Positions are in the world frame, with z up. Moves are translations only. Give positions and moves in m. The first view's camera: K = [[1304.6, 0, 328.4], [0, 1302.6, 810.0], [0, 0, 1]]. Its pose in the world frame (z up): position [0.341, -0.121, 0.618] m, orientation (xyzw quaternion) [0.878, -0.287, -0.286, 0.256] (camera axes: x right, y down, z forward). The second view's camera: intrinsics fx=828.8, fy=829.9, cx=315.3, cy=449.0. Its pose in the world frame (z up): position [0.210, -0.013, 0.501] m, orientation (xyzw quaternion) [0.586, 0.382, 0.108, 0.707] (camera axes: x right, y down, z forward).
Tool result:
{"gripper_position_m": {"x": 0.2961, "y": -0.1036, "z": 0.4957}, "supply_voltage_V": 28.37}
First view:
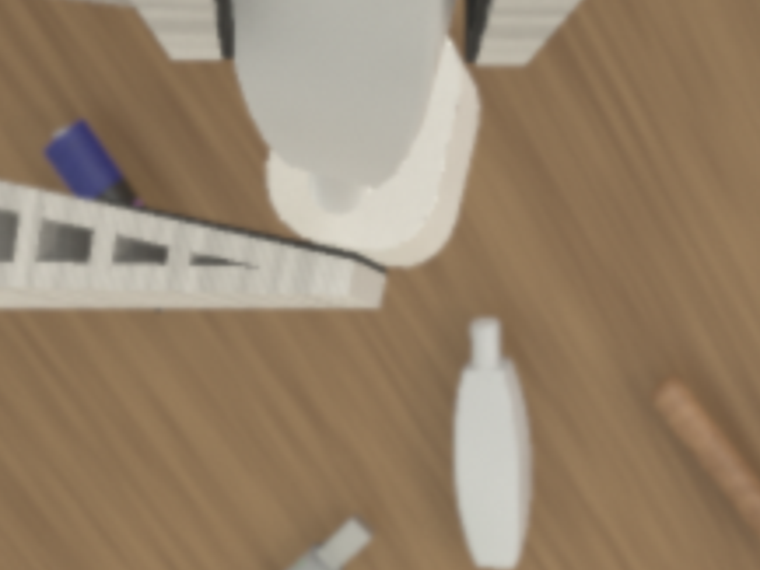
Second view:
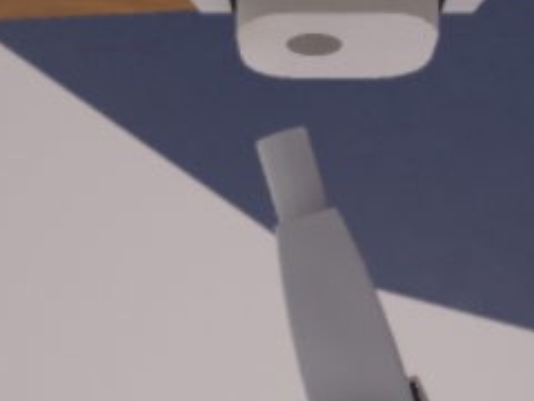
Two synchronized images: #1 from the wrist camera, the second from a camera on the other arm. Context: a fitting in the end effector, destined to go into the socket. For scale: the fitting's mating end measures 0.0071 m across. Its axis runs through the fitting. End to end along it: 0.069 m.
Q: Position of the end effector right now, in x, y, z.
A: {"x": 0.2961, "y": -0.1036, "z": 0.4957}
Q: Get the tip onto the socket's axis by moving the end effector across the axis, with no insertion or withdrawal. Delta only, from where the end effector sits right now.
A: {"x": 0.0014, "y": 0.0050, "z": -0.0018}
